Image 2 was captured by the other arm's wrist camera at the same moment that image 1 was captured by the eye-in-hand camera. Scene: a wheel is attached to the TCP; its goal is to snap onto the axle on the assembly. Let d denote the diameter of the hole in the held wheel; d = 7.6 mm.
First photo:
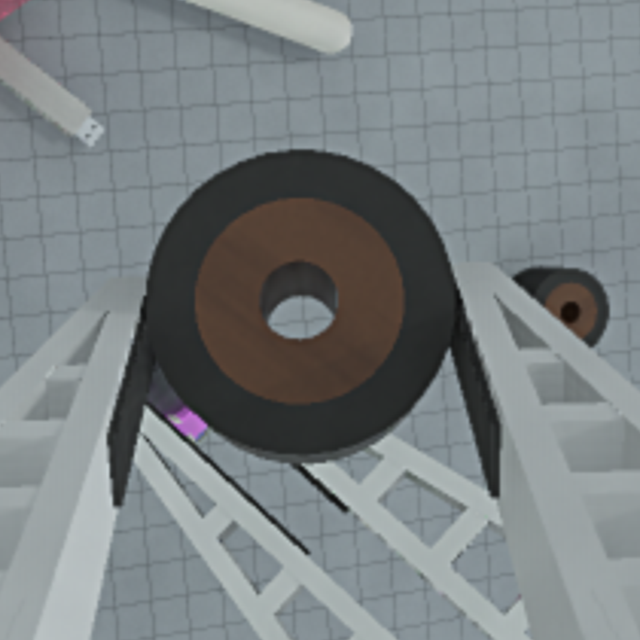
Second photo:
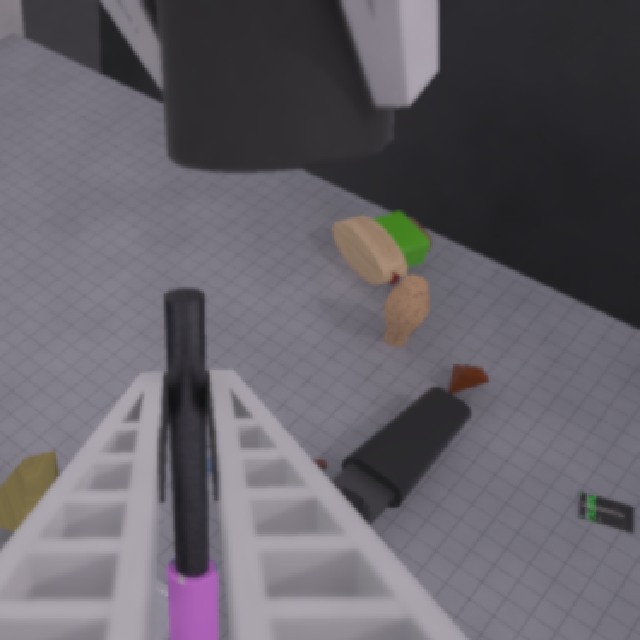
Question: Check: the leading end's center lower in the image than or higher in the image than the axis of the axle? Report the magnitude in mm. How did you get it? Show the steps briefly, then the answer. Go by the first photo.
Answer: Leading end at (301, 330), axle at (138, 351)
Gap along the axis ≈ 26.3 mm
Pushed straight on, it lands at (296, 359)
Its miss has a component of 8.9 px toward the bottom of the picture
Scale that way ≈ 7.68 px/mm
Offset = 8.9 / 7.68 = 1.2 mm
So: 1.2 mm lower
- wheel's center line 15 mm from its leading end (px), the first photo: (299, 309)
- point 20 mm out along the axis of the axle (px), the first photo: (123, 329)
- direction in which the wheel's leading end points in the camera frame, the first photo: [0.11, 0.15, 0.98]
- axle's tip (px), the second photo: (184, 295)
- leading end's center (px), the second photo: (276, 150)
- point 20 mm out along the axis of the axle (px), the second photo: (180, 176)
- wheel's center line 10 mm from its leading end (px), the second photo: (275, 71)
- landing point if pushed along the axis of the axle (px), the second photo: (271, 328)
